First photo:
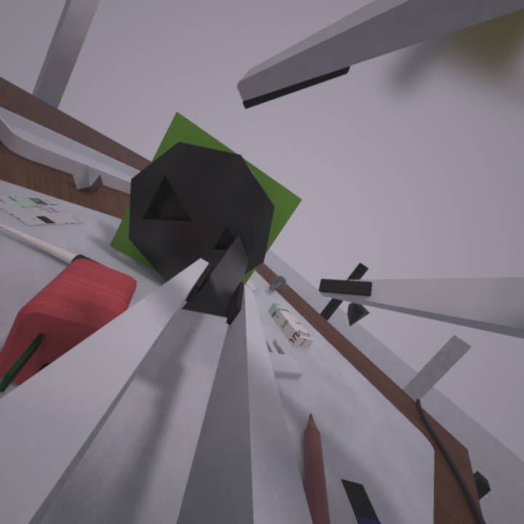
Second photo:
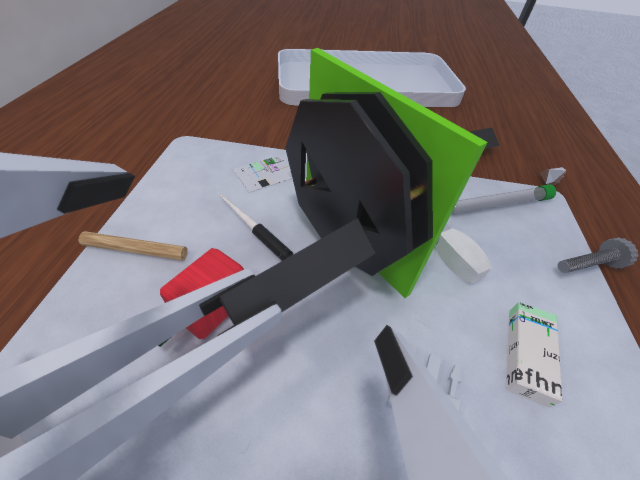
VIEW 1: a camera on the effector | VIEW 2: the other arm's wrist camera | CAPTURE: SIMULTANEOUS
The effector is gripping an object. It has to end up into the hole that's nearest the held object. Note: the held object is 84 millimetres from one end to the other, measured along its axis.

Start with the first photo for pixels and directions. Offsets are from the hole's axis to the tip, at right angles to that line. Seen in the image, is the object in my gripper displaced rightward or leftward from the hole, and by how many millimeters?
Rightward, 8.5 mm

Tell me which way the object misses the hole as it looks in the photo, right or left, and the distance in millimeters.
Right, 8.5 millimeters

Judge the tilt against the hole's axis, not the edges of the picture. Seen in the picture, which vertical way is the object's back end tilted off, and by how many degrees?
Down, 3°

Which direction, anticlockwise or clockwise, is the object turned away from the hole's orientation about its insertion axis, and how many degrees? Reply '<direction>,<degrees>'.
clockwise,8

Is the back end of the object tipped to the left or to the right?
left

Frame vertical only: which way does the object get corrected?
Toward the top

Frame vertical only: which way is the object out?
Toward the bottom
